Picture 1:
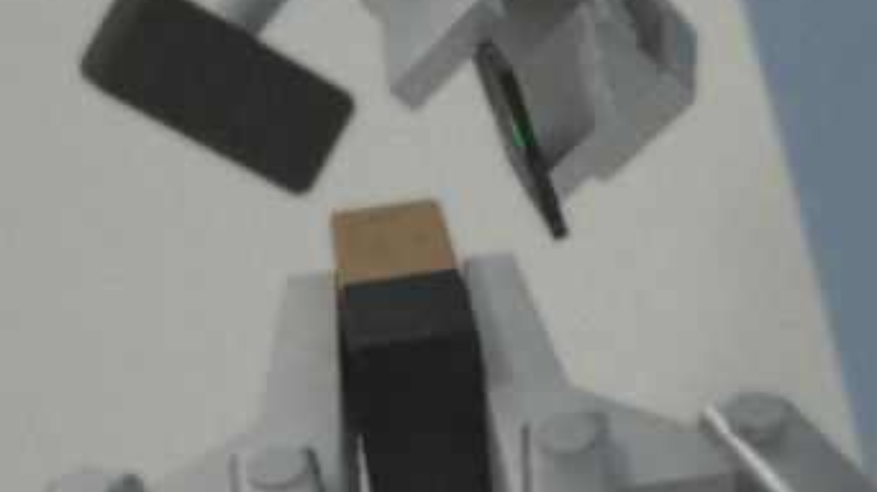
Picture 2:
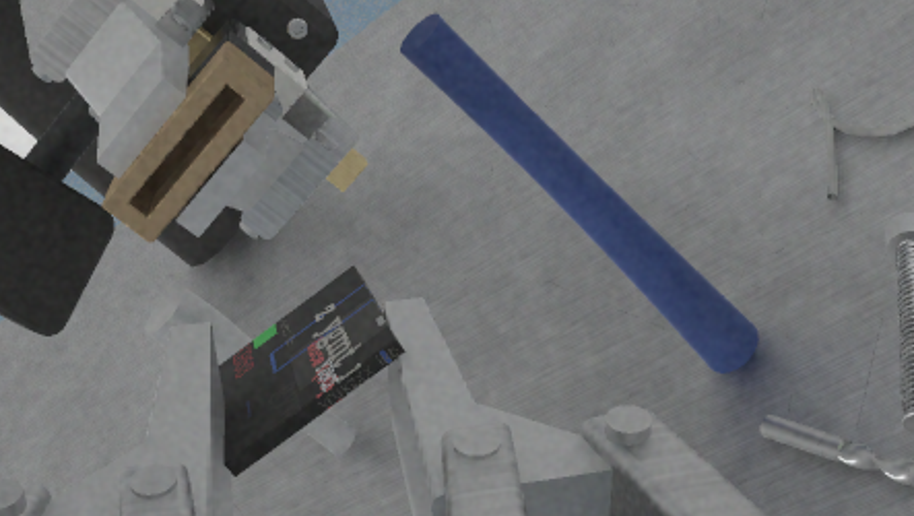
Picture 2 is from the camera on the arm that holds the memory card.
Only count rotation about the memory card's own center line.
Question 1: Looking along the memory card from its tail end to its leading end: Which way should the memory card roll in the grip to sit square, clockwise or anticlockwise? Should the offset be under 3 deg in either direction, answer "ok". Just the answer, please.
clockwise

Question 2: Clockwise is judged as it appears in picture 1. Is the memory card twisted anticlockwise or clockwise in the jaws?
clockwise

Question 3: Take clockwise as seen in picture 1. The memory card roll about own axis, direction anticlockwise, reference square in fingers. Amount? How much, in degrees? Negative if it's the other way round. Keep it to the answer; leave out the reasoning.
-30

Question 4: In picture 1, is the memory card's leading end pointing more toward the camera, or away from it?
toward
